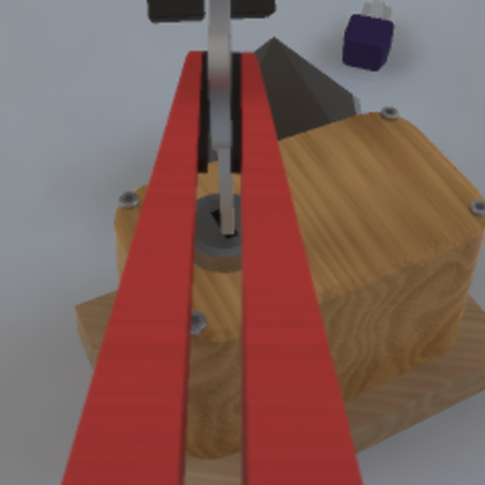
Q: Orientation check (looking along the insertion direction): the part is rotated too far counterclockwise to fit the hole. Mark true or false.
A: False
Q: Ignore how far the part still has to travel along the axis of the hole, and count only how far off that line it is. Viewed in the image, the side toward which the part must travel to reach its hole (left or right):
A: Left
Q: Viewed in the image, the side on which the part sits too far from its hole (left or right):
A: Right
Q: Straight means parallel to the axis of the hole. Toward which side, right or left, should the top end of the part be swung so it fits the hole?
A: right
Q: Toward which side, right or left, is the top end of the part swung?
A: left
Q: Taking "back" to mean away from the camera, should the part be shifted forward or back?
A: back
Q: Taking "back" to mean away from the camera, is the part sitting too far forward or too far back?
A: too far forward
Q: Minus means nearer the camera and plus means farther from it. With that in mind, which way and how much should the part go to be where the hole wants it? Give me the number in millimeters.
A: +1.6 mm
